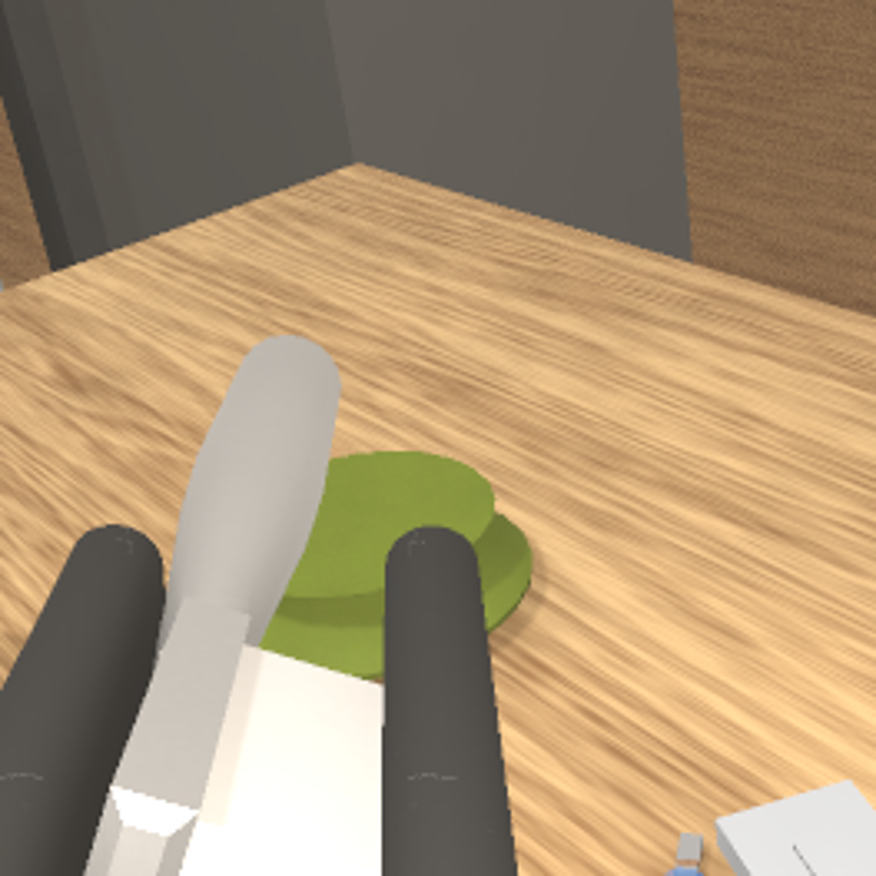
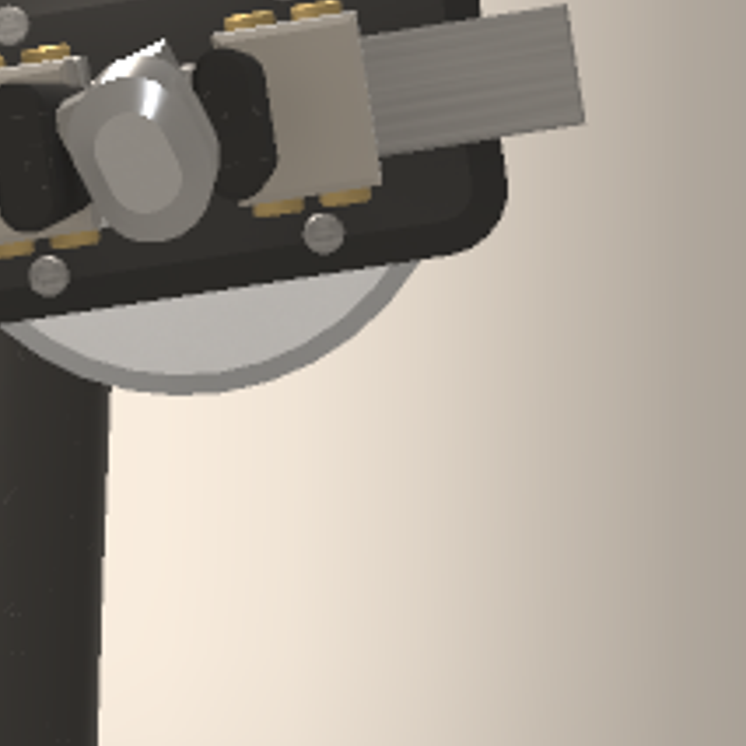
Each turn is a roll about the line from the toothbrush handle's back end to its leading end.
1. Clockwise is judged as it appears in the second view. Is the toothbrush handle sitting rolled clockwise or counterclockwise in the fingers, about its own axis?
Counterclockwise
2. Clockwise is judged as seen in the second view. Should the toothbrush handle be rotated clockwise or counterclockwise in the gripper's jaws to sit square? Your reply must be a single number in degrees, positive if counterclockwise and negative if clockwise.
-18
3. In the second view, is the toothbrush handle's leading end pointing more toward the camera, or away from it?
Toward
